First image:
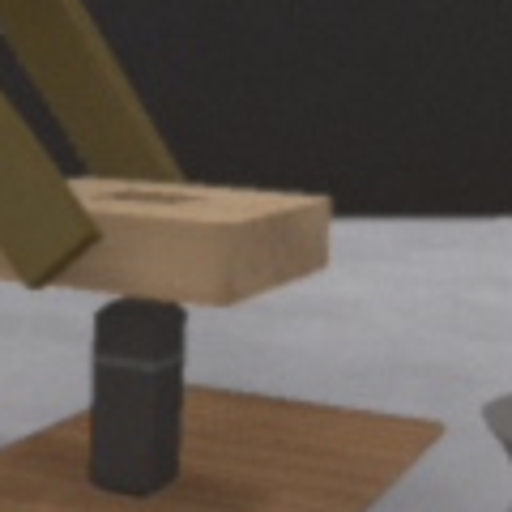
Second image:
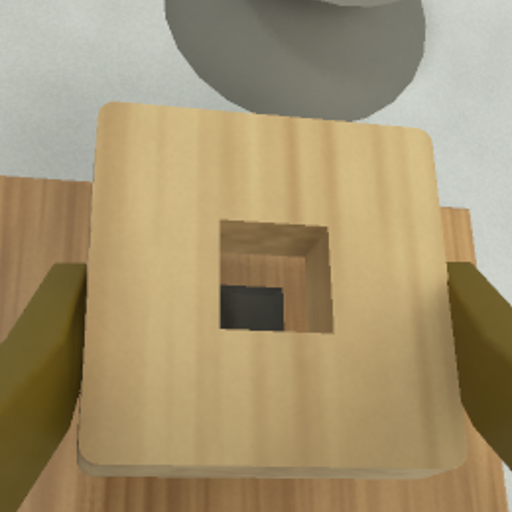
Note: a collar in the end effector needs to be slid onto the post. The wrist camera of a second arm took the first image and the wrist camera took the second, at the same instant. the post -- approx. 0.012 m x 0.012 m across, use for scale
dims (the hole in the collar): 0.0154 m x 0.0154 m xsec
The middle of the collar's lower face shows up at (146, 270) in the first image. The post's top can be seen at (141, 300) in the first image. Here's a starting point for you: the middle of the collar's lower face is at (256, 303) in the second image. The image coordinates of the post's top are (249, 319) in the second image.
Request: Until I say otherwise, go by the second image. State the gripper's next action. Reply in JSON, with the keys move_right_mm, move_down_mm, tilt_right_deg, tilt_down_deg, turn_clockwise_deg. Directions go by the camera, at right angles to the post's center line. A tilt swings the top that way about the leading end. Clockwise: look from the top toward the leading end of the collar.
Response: {"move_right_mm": 0.0, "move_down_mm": 0.8, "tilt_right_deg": 0, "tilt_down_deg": 0, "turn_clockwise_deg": 0}
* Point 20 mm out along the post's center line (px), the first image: (145, 182)
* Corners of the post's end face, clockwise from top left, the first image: (110, 300), (130, 294), (172, 299), (152, 306)
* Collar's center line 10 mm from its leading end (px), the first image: (148, 211)
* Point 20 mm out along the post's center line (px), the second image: (280, 276)
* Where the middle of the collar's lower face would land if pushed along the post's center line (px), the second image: (249, 313)
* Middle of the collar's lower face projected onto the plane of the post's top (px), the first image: (145, 300)

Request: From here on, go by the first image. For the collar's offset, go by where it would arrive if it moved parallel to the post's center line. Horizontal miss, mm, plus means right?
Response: 0.8 mm

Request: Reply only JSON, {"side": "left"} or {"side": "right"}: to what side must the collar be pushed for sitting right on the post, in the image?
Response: {"side": "left"}

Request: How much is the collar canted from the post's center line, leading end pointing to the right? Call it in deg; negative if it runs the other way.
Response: 0
